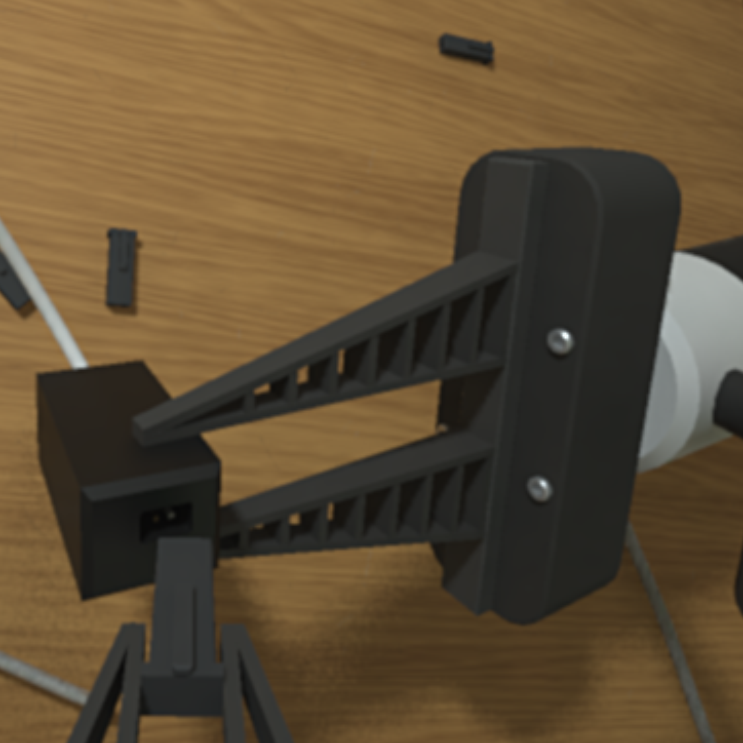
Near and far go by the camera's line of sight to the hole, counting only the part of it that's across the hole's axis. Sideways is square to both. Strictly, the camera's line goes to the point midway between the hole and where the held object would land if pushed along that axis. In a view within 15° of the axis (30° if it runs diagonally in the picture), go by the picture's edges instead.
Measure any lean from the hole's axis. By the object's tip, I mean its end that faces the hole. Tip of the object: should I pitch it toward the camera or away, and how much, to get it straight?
Toward, 10°
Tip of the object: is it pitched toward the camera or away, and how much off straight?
Away, 10°
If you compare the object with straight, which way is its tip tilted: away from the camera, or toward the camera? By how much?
Away from the camera, 10 degrees
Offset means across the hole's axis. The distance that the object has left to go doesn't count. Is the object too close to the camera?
No.
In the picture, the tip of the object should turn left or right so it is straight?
left
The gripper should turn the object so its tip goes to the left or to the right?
So the tip goes to the left.
